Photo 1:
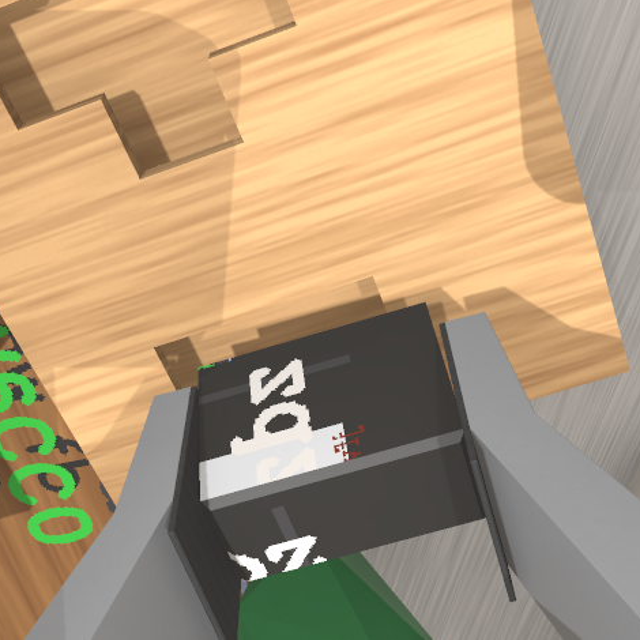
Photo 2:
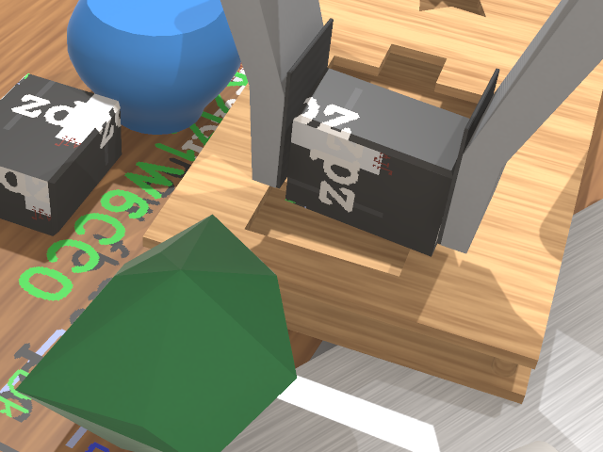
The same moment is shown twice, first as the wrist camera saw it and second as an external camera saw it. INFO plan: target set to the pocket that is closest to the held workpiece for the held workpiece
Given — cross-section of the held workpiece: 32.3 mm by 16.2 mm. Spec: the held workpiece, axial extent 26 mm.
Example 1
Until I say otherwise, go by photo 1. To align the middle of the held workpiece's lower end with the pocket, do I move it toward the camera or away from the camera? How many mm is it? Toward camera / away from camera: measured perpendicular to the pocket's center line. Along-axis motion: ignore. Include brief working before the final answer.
Photo 1: leading end at [325, 372], pocket at [283, 361]
Photo 2: leading end at [370, 203], pocket at [333, 225]
Let g be the gap along the axis, d the offset away from photo 1's camera, and s the offset to the right in photo 1
s ≈ 6.1 mm
In photo 1 it looks 1.4 mm out along the axis: 0.55 g + 0.83 d - 0.03 s = 1.4
In photo 2 it looks 5.6 mm out along the axis: 0.74 g - 0.57 d - 0.36 s = 5.6
Solving: g = 7.9 mm, d = -3.4 mm
Answer: Away, 3.4 mm
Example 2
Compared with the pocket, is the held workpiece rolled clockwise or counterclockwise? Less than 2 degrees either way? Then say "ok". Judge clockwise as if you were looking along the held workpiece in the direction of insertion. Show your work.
Across its leading end, its midline runs from [223, 401] to [429, 342]
Matched to the pocket, that would run from [226, 406] to [428, 337]
So it's rolled about 4° clockwise
Answer: Clockwise
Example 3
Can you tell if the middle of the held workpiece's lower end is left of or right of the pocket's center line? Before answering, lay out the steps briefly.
Leading end at [325, 372], pocket at [283, 361]
Gap along the axis ≈ 8.0 mm
Pushed straight in, it lands at [324, 341]
Its miss has a component of 41.1 px right
Scale that way ≈ 6.73 px/mm
Offset = 41.1 / 6.73 = 6.1 mm
Answer: Right
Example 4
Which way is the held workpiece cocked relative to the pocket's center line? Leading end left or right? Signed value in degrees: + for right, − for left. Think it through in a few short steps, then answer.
Leading end at [325, 372]
20 mm back along its center line: [343, 478]
If it were straight, that would be at [329, 463]
The difference has a component of 14.3 px right
At about 8.03 px/mm, that's 14.3 / 8.03 = 1.8 mm
Its tail end leans asin(1.8 / 20) = 5° that way, so its leading end points left
Answer: -5
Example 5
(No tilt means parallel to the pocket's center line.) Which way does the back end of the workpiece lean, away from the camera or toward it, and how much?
Away from the camera, 7 degrees.
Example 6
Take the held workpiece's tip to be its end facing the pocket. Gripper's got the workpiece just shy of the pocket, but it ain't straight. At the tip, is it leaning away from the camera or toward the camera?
Toward
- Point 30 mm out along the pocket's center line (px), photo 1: [280, 495]
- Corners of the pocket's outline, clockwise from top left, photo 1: [153, 347], [372, 276], [411, 375], [202, 439]
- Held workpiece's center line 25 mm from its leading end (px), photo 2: [387, 121]
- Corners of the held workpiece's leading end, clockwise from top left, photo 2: [317, 156], [450, 205], [427, 254], [291, 201]
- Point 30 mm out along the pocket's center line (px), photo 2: [350, 113]
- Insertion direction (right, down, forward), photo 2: [-0.09, 0.73, 0.68]
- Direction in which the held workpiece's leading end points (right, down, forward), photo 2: [-0.07, 0.61, 0.79]
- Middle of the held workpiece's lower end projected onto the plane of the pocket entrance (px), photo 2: [366, 231]
